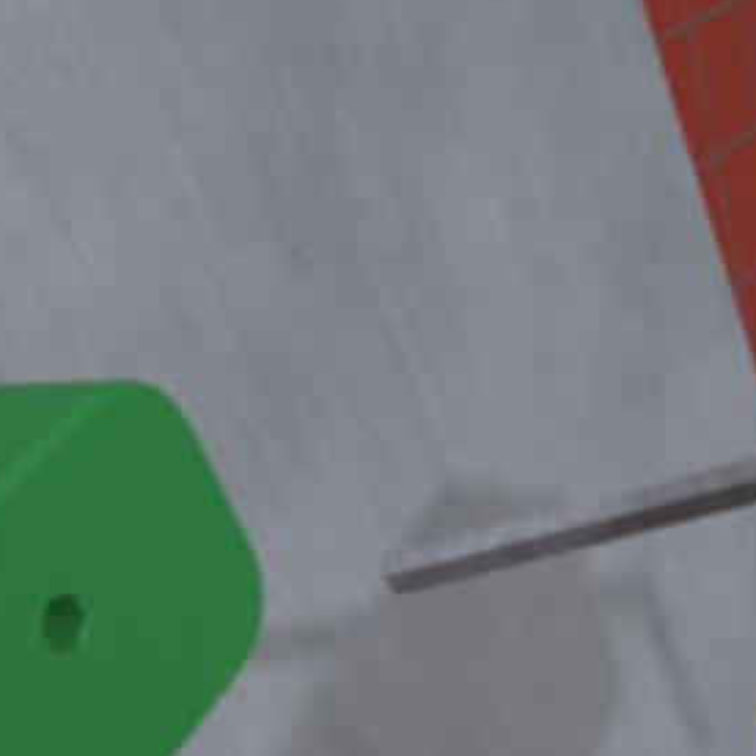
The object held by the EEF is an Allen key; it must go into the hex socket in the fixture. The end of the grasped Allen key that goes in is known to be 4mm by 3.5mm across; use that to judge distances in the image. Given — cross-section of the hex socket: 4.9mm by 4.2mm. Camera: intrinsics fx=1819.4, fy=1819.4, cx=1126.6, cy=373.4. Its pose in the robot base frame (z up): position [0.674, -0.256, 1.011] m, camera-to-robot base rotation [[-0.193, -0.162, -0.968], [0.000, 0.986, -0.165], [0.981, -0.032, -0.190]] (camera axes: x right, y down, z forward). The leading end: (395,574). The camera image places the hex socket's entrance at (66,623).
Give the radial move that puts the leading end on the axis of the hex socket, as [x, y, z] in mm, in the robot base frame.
[2.3, 3.8, 0.0]

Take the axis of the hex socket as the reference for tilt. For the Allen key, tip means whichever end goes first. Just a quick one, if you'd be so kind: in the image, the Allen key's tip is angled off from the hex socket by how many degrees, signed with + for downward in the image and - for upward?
+13°

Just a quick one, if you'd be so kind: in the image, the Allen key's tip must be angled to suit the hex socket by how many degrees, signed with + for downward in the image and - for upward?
-13°

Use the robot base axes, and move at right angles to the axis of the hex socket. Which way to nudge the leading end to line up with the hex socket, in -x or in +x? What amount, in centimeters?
0.23 cm +x

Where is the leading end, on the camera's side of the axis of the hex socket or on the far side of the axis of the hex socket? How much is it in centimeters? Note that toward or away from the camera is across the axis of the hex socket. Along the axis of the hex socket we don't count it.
0.24 cm to the far side

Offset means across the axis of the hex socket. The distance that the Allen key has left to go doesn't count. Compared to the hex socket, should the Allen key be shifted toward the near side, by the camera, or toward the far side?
Toward the near side, 2.4 mm.

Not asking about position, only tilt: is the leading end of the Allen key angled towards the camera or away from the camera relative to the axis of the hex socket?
Towards

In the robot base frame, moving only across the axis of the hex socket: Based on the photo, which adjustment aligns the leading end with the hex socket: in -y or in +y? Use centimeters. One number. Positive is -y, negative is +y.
-0.38

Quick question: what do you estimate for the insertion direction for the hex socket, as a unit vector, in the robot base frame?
[0.00, 0.00, -1.00]
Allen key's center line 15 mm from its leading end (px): (570,529)
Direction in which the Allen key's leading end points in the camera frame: [-0.96, 0.25, 0.09]

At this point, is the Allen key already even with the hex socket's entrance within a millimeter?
No
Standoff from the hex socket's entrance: 2.81 cm
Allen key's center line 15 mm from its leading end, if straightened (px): (567,572)
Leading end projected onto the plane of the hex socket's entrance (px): (91,577)
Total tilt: 14°
